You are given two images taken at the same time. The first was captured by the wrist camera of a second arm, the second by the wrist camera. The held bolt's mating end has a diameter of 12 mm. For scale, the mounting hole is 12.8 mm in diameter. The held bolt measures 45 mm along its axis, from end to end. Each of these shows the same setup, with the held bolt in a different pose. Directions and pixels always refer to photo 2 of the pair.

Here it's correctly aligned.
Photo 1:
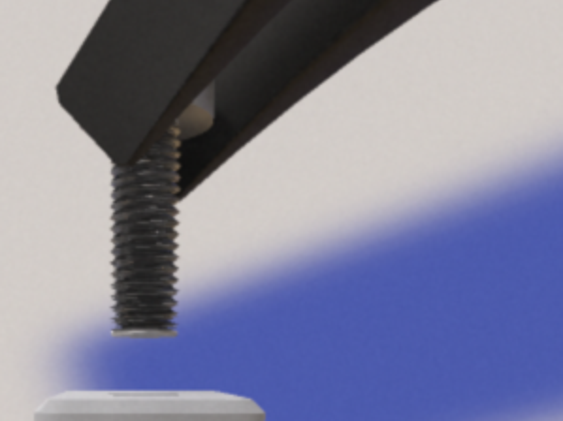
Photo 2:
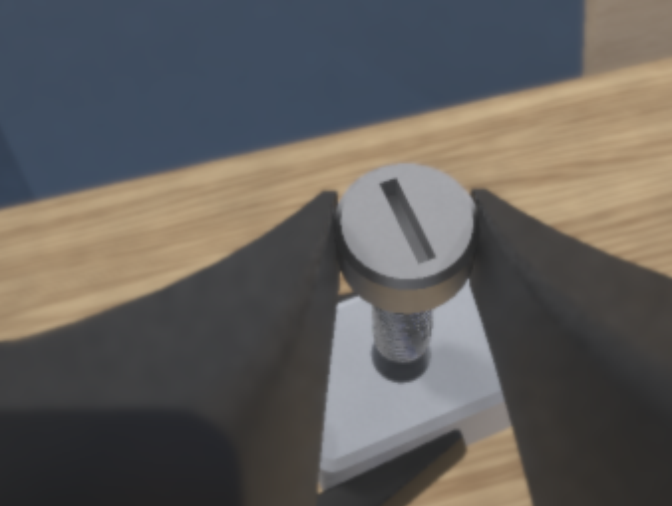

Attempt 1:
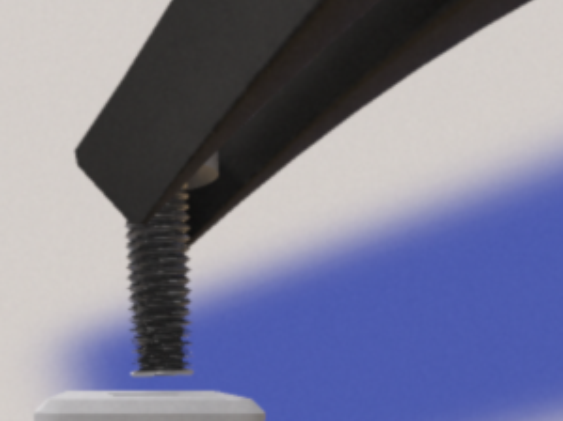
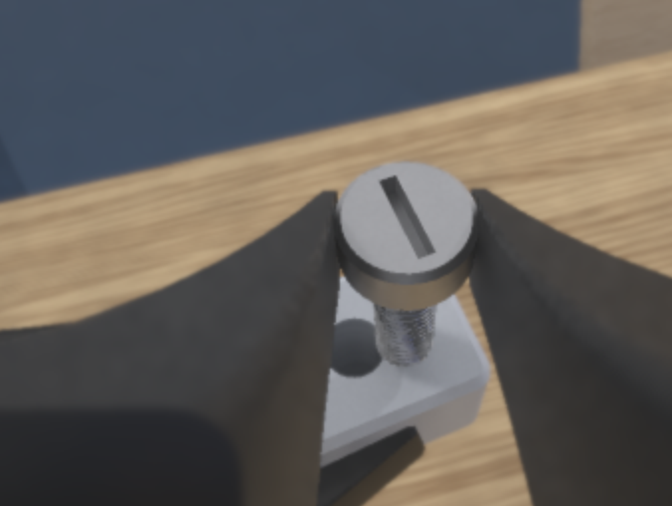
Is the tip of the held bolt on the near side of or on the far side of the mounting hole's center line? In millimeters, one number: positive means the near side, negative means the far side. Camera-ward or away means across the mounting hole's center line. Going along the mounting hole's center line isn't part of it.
0
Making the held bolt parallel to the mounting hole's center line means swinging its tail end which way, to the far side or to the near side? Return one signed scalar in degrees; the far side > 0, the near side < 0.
-2
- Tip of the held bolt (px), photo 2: (404, 340)
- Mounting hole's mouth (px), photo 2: (354, 347)
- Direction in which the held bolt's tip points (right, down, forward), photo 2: [0.02, 0.61, 0.79]

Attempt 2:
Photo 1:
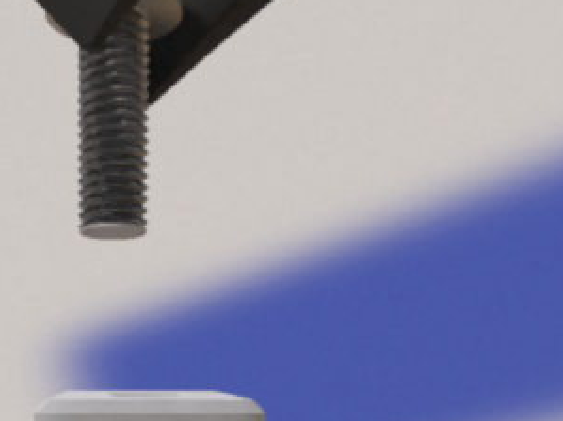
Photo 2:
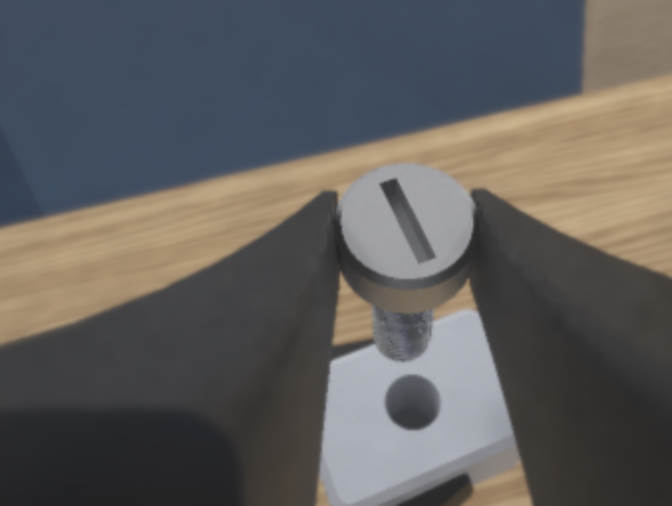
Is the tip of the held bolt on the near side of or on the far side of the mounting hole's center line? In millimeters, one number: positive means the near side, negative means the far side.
-4
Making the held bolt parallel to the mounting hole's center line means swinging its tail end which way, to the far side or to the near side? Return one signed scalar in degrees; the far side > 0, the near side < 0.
0
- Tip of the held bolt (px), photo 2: (401, 335)
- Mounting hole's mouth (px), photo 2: (412, 401)
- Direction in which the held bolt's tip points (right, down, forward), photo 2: [0.01, 0.58, 0.81]

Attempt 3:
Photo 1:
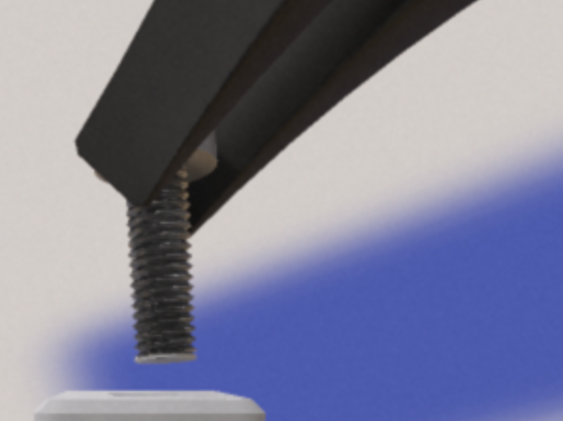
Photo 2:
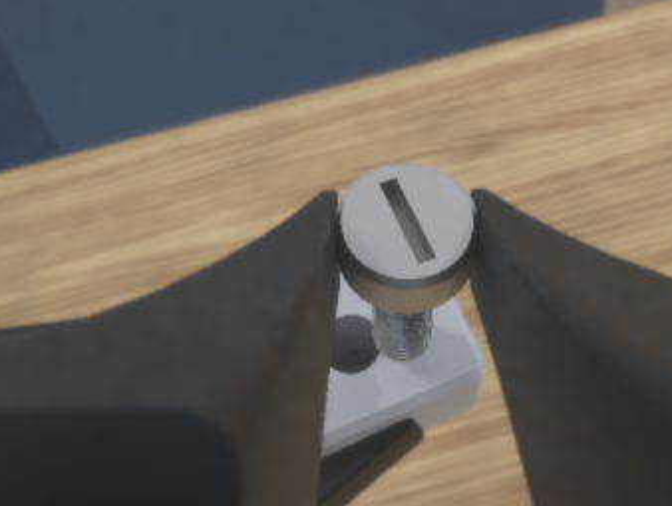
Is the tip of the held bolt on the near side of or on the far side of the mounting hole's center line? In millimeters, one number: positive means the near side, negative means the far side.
2
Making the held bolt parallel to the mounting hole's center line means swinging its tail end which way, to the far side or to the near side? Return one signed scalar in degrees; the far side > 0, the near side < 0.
-4
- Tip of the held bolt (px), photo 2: (401, 335)
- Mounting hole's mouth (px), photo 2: (350, 343)
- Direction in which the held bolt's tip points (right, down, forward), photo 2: [0.01, 0.58, 0.81]

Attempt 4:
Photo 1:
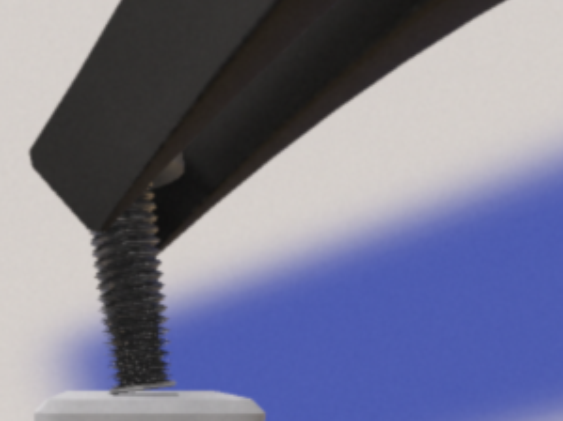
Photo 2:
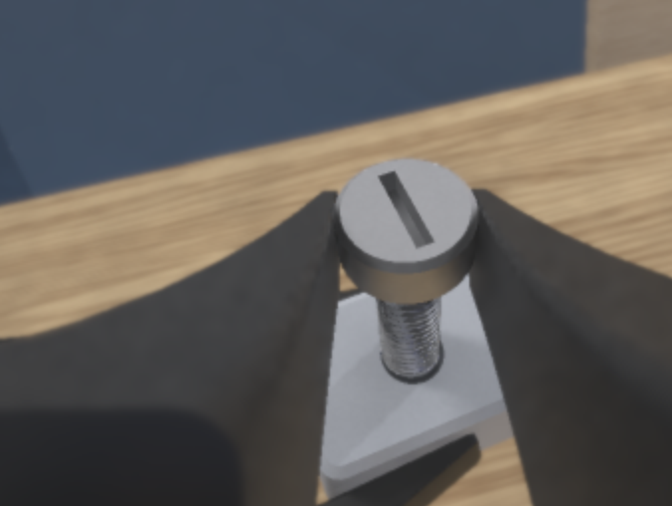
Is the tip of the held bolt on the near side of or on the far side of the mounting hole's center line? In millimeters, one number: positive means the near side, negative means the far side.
0
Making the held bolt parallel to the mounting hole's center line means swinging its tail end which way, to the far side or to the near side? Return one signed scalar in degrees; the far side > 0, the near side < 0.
-7
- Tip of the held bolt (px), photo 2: (410, 350)
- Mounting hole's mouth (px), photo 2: (412, 352)
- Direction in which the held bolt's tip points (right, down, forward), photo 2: [0.05, 0.67, 0.74]
